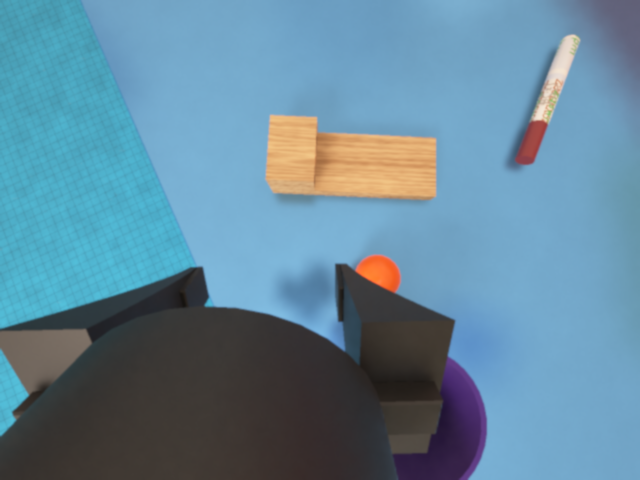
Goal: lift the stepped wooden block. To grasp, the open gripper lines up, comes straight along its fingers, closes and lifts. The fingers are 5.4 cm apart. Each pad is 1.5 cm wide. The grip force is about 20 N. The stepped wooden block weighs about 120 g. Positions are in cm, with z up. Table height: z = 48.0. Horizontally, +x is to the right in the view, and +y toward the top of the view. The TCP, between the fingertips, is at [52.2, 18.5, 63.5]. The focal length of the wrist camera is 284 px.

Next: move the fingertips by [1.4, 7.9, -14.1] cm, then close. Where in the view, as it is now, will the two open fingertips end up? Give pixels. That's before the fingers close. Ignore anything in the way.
[283, 192] and [340, 190]

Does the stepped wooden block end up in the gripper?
No.
